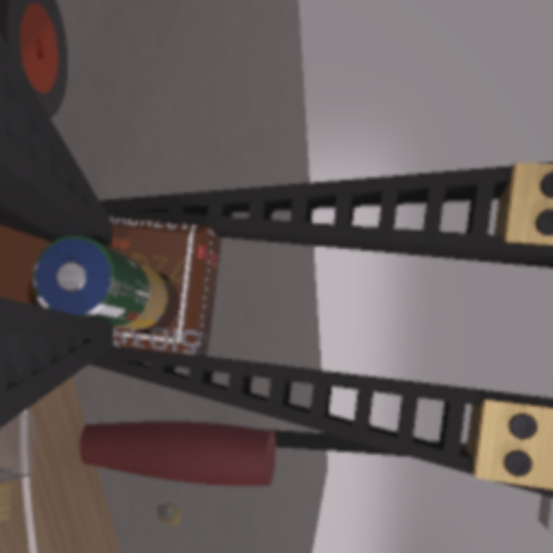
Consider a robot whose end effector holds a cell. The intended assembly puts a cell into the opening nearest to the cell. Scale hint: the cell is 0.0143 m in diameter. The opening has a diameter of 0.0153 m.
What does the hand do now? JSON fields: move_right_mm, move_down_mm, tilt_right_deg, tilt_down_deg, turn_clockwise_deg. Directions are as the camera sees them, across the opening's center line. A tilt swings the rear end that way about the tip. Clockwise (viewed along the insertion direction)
{"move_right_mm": -0.1, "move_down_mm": 0.1, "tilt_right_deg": 0, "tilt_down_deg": 0, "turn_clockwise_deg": 0}
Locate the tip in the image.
(136, 297)
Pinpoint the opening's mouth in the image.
(148, 302)
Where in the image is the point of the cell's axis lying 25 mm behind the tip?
(108, 288)
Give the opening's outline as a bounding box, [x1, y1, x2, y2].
[117, 270, 179, 334]
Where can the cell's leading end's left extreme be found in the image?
(104, 298)
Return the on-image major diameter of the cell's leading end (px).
64 px
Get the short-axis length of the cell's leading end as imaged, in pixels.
62 px
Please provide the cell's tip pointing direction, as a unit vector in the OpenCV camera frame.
[0.20, -0.01, 0.98]
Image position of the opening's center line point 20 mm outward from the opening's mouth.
(129, 296)
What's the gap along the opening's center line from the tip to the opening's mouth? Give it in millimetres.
Can't tell exactly from nearly end-on: about 2 to 24 mm. A look from the side would settle it.
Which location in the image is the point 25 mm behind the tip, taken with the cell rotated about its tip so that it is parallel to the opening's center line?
(108, 288)
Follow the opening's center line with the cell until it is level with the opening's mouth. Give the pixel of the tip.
(148, 301)
